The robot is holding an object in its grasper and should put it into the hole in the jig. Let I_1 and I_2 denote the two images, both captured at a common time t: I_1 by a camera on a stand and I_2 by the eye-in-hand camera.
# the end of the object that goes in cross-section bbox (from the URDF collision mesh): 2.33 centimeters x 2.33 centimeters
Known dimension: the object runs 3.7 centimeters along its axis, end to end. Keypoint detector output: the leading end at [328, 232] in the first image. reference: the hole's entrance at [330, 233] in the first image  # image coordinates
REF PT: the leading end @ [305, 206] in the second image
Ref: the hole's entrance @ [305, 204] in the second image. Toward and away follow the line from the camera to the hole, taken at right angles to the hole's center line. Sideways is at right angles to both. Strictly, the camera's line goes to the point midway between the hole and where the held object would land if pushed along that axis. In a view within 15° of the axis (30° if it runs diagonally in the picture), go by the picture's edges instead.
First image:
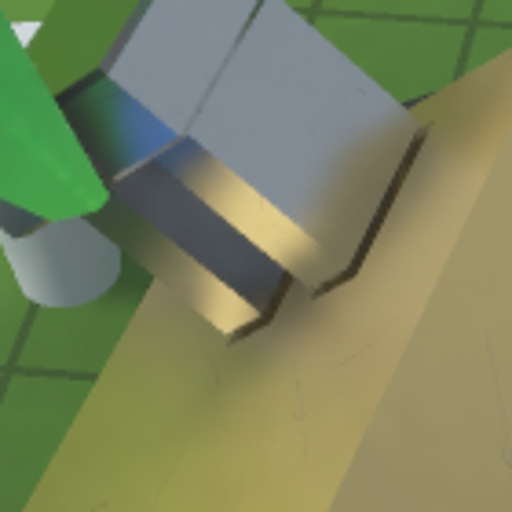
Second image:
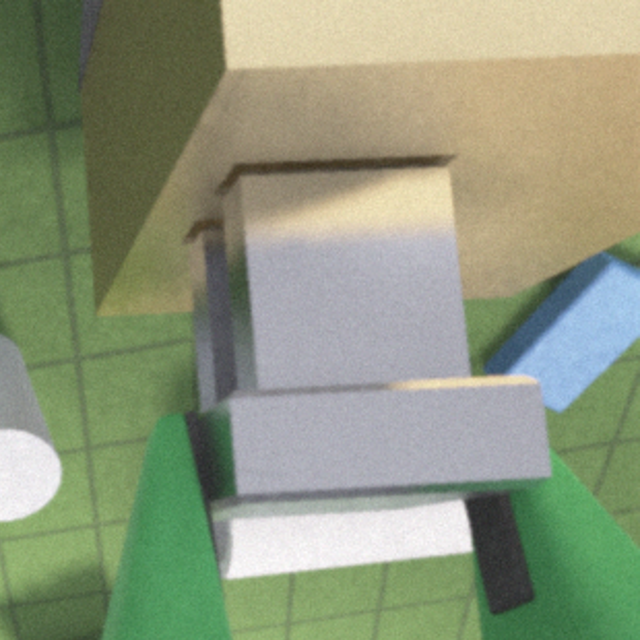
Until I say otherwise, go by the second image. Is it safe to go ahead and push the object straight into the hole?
Yes. It's lined up and straight, so push it straight in.
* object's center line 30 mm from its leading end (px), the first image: [130, 65]
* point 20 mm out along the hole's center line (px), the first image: [200, 123]
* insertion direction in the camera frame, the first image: [0.67, 0.63, 0.38]
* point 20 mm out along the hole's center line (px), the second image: [318, 364]
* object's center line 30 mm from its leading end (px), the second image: [327, 447]
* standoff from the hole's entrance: 0.0002 m
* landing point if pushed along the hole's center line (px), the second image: [305, 204]
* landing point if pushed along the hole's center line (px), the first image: [330, 233]
